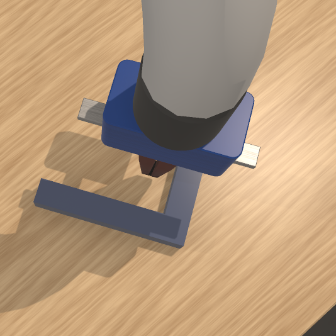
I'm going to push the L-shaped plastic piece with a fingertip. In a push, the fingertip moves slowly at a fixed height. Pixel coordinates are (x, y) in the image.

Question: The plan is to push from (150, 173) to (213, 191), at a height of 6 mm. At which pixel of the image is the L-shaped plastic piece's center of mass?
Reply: (143, 195)

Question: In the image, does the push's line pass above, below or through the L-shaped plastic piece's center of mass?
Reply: Above it

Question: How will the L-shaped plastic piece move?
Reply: It slides, and turns clockwise by about 15° (seen from above).
